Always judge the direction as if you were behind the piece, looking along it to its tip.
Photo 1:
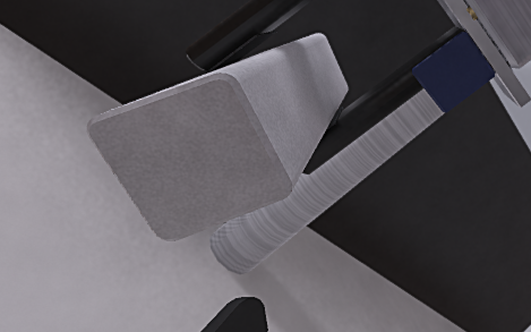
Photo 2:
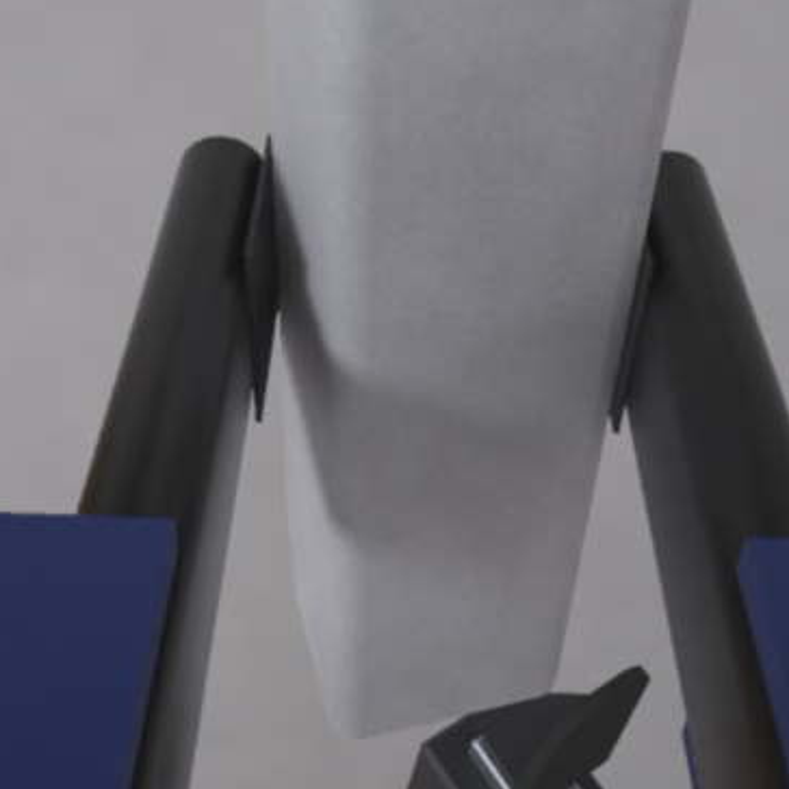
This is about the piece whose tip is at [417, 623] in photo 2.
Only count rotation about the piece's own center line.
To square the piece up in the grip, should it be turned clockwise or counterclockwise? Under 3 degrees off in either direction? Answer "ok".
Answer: clockwise
